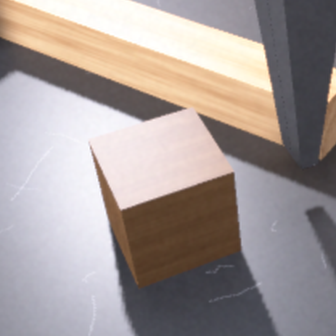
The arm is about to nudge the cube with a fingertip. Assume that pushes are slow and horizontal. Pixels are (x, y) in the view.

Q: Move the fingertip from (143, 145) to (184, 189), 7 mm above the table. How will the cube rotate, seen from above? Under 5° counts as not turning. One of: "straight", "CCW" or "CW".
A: CW
